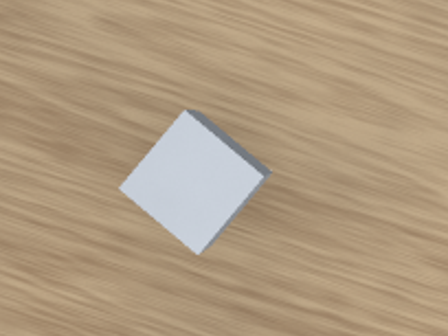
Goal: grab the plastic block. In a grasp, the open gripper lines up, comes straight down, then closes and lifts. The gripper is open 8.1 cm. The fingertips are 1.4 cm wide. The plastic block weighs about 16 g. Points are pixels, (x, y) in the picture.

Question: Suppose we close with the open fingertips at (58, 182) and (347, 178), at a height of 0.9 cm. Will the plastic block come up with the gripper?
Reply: Yes
